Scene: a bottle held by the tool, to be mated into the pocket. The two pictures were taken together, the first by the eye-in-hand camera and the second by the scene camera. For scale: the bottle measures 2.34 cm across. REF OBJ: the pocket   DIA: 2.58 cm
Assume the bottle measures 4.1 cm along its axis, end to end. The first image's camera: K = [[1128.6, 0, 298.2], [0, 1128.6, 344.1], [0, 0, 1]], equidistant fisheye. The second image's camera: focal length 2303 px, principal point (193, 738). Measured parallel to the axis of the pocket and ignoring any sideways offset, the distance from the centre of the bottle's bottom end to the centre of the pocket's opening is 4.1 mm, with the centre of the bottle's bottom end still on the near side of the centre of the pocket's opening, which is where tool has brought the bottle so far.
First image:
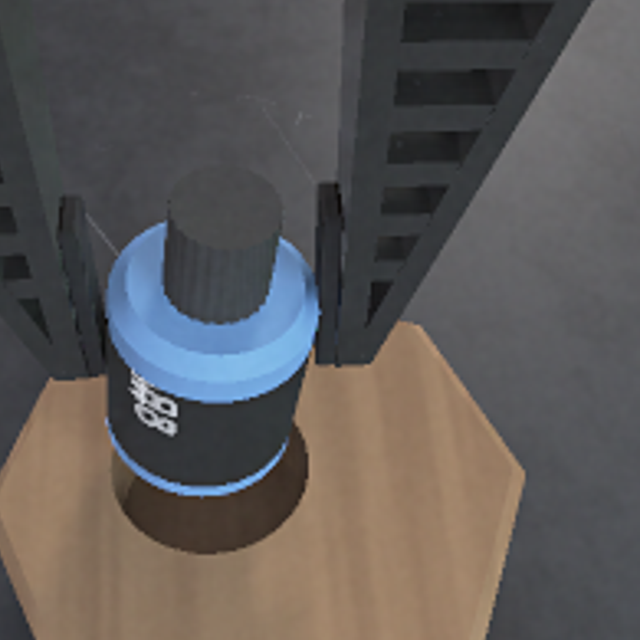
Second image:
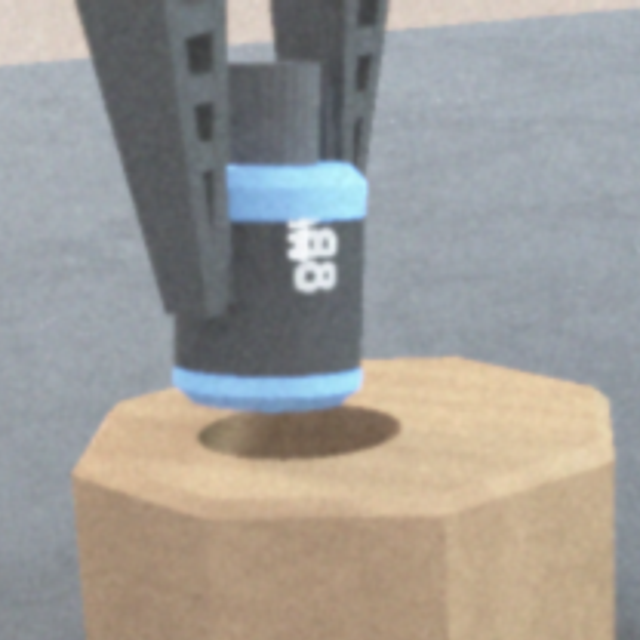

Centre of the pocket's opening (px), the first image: (209, 464)
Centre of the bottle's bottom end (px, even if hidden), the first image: (197, 423)
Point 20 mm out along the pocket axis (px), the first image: (200, 376)
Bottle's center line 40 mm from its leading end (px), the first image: (225, 210)
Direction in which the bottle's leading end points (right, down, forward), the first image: [-0.14, 0.59, 0.80]
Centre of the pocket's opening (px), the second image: (299, 431)
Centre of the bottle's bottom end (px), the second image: (267, 399)
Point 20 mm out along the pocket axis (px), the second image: (291, 272)
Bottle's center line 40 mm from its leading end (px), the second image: (271, 67)
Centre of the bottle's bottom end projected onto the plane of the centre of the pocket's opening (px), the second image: (268, 431)
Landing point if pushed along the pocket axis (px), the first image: (199, 440)
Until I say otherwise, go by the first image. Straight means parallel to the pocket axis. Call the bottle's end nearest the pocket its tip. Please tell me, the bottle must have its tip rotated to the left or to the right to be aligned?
To the right.
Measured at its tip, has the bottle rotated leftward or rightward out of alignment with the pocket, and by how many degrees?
Leftward, 7°
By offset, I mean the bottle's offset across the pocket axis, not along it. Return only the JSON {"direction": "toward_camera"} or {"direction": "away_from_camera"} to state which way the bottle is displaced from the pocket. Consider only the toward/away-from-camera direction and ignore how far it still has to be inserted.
{"direction": "away_from_camera"}
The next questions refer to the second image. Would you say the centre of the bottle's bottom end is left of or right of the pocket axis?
Left
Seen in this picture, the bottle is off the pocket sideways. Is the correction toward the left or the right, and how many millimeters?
Toward the right, 3.9 mm
